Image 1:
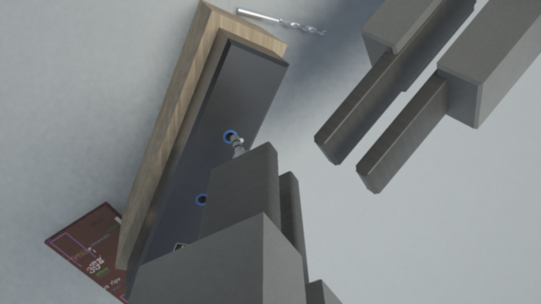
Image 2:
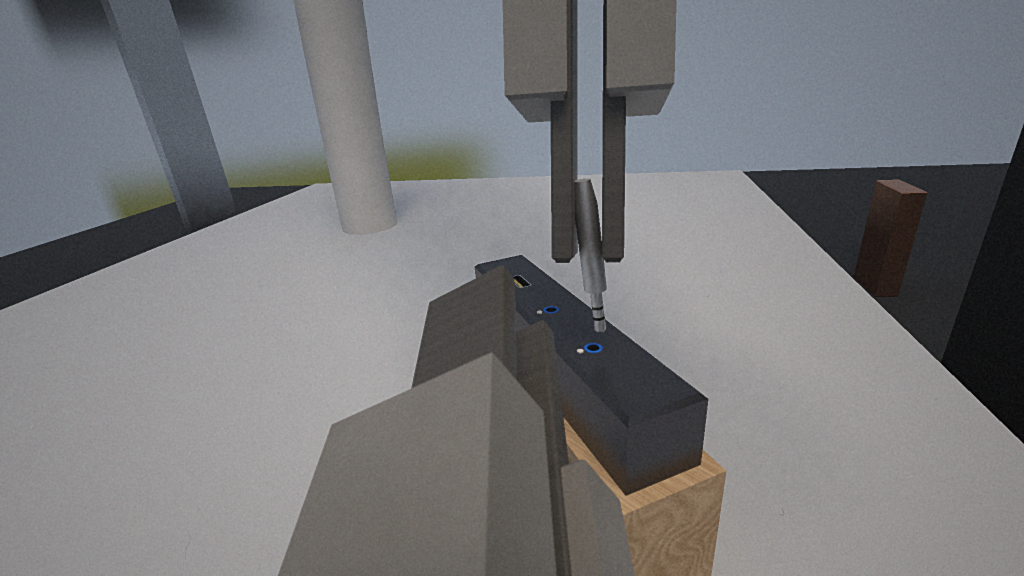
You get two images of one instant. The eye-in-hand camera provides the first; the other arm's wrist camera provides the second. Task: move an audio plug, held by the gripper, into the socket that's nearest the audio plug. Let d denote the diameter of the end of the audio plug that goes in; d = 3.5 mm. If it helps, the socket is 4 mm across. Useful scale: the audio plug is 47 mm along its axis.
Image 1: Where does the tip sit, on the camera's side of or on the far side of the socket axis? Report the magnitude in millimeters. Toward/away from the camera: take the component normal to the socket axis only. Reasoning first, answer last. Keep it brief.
Image 1: tip at (234, 137), socket at (230, 136)
Image 2: tip at (600, 330), socket at (593, 347)
Let g be the gap along the axis, d the offset away from image 1's camera, and s the offset to the right in image 1
s ≈ 1.3 mm
In image 1 it looks 0.9 mm out along the axis: 0.44 g + 0.9 d - 0.01 s = 0.9
In image 2 it looks 5.4 mm out along the axis: 0.85 g + 0.15 d - 0.51 s = 5.4
Solving: g = 7.6 mm, d = -2.7 mm
Answer: Camera's side, 2.7 mm
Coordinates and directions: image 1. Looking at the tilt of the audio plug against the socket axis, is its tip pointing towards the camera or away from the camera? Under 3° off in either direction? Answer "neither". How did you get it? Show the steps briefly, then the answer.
If it were straight, the audio plug would be seen about 26° from end-on
It's seen about 33° from end-on
Its tail end leans 33 - 26 = 7° away from the camera, so its tip points towards the camera
Answer: Towards
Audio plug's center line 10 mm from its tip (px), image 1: (239, 151)
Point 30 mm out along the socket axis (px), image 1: (245, 173)
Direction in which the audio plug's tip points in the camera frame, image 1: [-0.28, -0.54, 0.80]
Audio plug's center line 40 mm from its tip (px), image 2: (585, 205)
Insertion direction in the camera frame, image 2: [0.08, 0.91, 0.41]
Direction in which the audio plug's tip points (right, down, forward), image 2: [0.17, 0.92, 0.35]
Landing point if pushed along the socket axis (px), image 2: (600, 351)
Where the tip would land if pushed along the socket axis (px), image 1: (230, 129)
